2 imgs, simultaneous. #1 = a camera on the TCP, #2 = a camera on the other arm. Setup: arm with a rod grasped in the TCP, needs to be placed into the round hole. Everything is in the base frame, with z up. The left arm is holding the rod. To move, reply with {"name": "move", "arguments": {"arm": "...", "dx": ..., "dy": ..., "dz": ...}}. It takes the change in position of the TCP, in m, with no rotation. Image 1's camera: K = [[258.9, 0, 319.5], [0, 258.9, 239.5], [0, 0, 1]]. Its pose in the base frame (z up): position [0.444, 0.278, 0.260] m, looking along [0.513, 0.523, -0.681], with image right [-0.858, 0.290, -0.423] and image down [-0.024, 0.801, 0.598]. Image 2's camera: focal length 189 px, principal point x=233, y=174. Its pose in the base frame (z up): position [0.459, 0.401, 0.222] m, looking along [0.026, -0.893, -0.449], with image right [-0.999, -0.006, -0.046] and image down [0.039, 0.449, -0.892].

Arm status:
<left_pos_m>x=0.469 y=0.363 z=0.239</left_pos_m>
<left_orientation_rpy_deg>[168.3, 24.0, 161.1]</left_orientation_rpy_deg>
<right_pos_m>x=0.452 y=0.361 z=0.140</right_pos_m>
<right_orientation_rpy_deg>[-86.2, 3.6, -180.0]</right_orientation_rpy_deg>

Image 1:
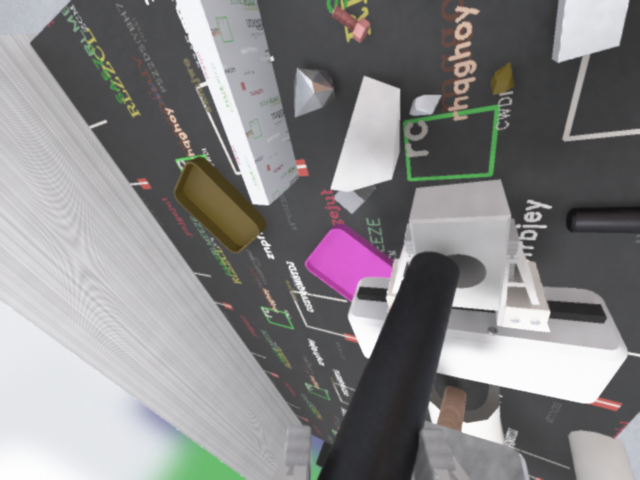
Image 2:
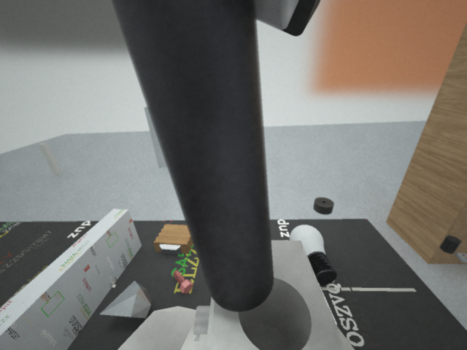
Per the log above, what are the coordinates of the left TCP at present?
x=0.469 y=0.363 z=0.239
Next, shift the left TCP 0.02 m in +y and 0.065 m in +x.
{"name": "move", "arguments": {"arm": "left", "dx": 0.065, "dy": 0.020, "dz": 0.000}}
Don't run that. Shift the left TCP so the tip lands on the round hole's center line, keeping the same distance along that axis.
{"name": "move", "arguments": {"arm": "left", "dx": -0.010, "dy": 0.007, "dz": -0.001}}
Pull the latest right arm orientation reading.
[-86.2, 3.6, -180.0]
